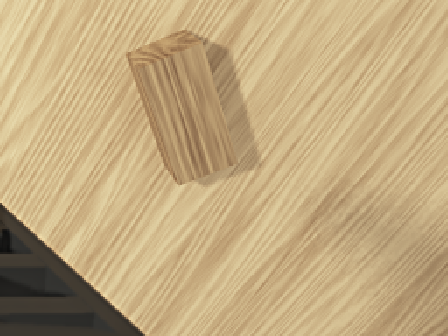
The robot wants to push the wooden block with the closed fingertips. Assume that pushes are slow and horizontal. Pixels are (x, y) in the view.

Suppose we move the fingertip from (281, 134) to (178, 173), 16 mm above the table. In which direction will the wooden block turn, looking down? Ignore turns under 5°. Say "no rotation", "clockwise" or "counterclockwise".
clockwise
